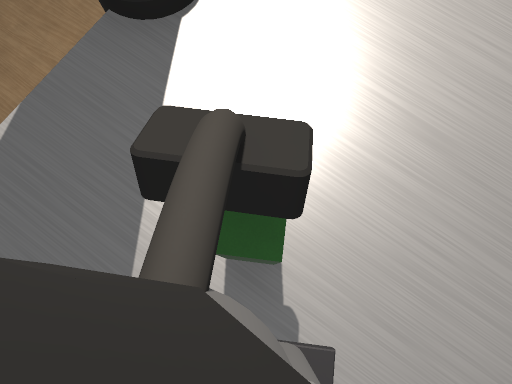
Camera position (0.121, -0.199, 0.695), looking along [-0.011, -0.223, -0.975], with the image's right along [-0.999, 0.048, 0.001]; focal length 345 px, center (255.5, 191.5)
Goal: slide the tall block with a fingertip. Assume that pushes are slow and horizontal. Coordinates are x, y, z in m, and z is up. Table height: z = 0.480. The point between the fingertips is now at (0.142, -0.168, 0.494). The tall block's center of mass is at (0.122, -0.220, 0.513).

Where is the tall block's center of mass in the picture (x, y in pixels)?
(252, 230)
